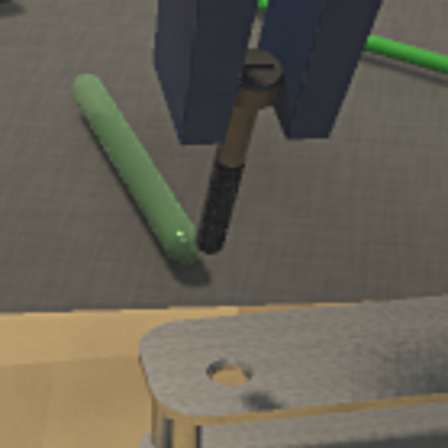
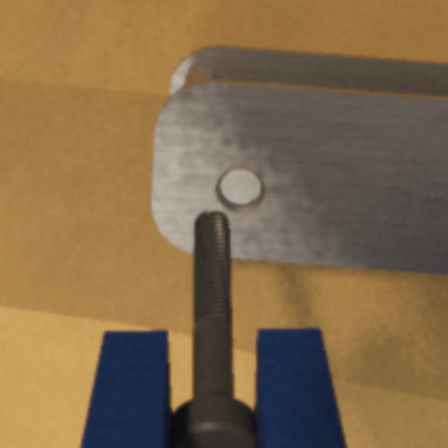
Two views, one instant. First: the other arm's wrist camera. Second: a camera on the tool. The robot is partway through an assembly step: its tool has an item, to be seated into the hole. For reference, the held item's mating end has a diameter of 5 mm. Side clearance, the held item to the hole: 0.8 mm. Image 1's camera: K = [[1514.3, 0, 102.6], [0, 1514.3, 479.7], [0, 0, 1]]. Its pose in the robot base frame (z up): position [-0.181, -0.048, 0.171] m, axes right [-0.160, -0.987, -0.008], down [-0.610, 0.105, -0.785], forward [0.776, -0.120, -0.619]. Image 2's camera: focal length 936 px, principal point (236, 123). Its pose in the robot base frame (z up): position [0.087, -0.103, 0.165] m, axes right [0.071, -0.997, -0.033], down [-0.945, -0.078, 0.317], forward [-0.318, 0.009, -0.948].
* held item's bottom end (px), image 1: (208, 244)
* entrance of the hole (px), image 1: (230, 371)
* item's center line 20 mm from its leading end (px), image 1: (231, 152)
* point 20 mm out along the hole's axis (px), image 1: (235, 270)
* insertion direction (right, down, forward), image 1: [0.01, 0.79, 0.62]
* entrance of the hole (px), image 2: (240, 190)
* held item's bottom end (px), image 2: (211, 222)
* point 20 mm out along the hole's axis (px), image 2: (236, 244)
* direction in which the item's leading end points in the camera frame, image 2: [-0.03, -0.58, 0.81]
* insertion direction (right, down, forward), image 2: [0.03, -0.32, 0.95]
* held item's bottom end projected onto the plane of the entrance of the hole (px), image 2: (220, 163)
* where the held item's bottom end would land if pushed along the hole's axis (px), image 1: (204, 359)

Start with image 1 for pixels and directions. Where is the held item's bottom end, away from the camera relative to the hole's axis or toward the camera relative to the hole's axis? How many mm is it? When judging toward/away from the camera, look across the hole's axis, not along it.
3 mm away

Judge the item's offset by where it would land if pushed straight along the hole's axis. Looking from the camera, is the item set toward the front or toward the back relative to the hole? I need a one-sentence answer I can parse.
It is set toward the back.

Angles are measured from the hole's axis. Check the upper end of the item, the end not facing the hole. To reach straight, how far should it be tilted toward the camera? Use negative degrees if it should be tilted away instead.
-15.5°

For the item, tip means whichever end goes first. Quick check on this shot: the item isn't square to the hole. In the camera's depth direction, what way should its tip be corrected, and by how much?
Toward the camera, 15.5°

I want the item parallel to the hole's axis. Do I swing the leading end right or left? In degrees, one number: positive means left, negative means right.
-8.5

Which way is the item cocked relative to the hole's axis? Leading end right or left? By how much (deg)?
8.5° left

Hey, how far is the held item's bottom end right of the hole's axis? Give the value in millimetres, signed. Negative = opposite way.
-5

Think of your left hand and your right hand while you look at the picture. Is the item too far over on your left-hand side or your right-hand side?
It's too far over on the left-hand side.

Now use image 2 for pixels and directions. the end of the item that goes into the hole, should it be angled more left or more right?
right

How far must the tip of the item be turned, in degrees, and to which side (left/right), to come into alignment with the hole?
5.1 degrees, right

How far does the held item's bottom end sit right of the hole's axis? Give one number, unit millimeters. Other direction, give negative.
-4
